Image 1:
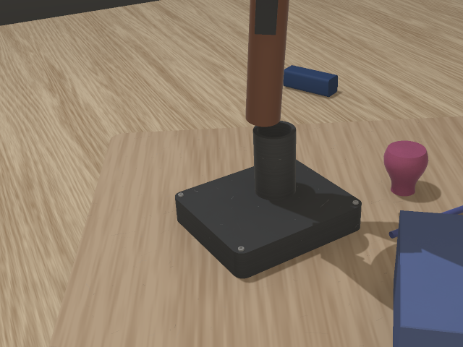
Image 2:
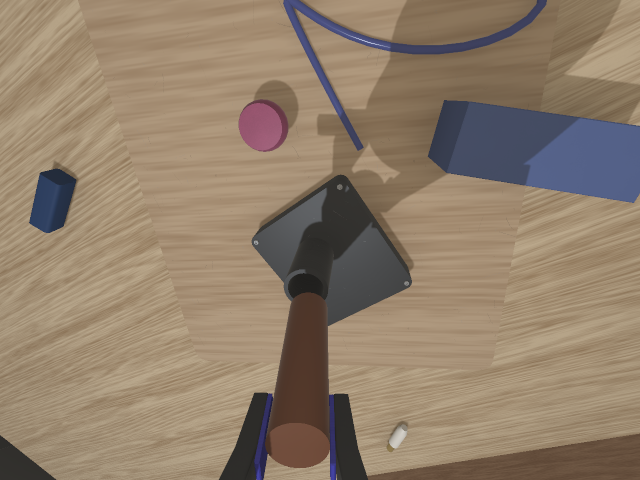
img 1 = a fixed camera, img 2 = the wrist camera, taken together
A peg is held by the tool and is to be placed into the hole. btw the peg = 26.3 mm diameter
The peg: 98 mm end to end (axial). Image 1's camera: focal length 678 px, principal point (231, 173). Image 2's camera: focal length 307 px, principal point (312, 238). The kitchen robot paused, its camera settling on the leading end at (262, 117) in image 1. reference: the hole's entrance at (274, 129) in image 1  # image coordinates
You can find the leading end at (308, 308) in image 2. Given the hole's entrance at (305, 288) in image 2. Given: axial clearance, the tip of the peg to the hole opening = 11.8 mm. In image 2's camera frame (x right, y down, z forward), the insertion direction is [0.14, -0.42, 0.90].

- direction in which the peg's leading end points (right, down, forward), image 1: [-0.02, 0.81, 0.58]
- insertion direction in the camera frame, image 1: [0.04, 0.87, 0.49]
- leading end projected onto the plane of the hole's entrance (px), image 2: (311, 298)
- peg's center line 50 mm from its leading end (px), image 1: (266, 56)

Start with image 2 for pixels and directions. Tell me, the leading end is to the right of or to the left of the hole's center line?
right

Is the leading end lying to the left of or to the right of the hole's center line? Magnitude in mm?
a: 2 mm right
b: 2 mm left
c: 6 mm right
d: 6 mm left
c
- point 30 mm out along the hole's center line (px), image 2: (298, 315)

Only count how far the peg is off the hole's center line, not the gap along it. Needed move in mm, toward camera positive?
7 mm

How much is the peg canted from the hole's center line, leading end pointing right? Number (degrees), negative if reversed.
-5

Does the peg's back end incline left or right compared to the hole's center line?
right
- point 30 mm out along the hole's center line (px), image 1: (273, 92)
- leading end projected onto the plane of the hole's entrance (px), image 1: (263, 131)

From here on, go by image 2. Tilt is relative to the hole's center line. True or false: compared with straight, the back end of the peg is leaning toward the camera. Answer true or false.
true
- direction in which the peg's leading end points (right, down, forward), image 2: [0.04, -0.35, 0.94]
